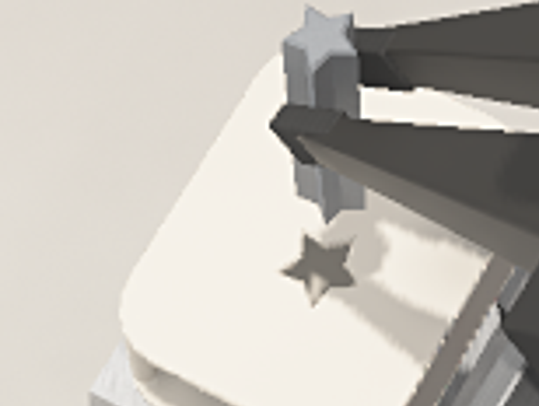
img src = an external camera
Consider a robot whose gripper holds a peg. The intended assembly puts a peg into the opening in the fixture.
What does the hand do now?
Twist the peg 2.1° counterclockwise, as seen from its rear end. Shift the peg 3.4 mm left and 2.2 mm away from the camera. Then slide it straight in.
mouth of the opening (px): [321, 266]
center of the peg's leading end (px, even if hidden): [334, 194]
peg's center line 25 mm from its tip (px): [329, 131]
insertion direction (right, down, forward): [-0.02, 0.54, 0.84]
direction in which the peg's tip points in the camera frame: [-0.03, 0.54, 0.84]
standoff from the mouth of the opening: 35.1 mm
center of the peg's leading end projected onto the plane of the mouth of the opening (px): [340, 275]
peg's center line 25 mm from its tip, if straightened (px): [329, 131]
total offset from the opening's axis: 4.1 mm
